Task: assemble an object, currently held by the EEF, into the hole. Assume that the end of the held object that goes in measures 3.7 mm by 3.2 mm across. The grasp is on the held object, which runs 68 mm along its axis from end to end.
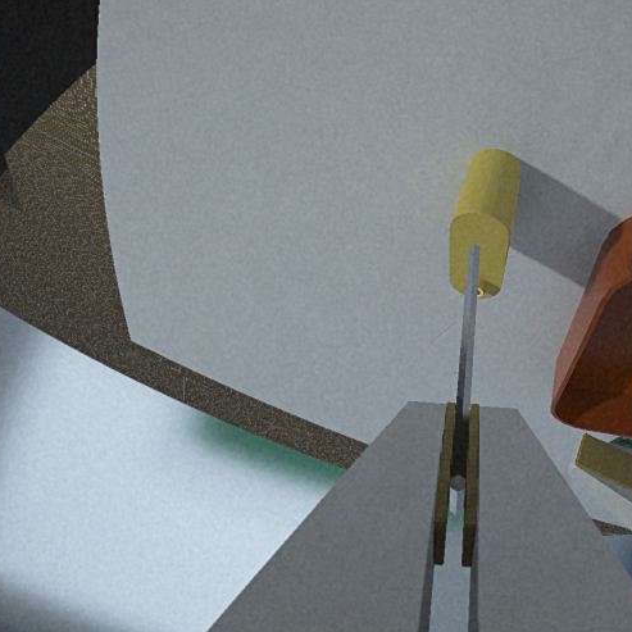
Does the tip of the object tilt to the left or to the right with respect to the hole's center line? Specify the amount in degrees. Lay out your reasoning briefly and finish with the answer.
Tip at (474, 248)
50 mm back along its center line: (462, 414)
If it were straight, that would be at (434, 414)
The difference has a component of 27.8 px to the right
At about 4.46 px/mm, that's 27.8 / 4.46 = 6.2 mm
Its rear end leans asin(6.2 / 50) = 7° that way, so its tip points to the left
So: Left, 7 degrees
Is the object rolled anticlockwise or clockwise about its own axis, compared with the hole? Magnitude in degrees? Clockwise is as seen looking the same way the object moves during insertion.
Can't tell exactly from this view: somewhere between 13 degrees clockwise and 32 degrees anticlockwise. A closer look or another angle would help.
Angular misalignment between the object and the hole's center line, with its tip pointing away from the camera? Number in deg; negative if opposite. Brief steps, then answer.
Tip at (474, 248)
50 mm back along its center line: (462, 414)
If it were straight, that would be at (434, 414)
The difference has a component of 3.9 px nearer to the camera
At about 1.54 px/mm, that's 3.9 / 1.54 = 2.5 mm
Its rear end leans asin(2.5 / 50) = 3° that way, so its tip points further from the camera
So: +3
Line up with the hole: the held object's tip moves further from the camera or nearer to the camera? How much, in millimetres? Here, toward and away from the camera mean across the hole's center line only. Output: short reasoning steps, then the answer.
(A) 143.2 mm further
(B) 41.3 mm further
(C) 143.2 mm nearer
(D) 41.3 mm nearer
Tip at (474, 248), hole at (475, 292)
Gap along the axis ≈ 14.6 mm
Pushed straight in, it lands at (483, 212)
Its miss has a component of 78.8 px nearer to the camera
Scale that way ≈ 1.91 px/mm
Offset = 78.8 / 1.91 = 41.3 mm
So: B
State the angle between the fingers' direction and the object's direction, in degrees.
28 degrees
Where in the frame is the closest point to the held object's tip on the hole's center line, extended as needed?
(468, 325)
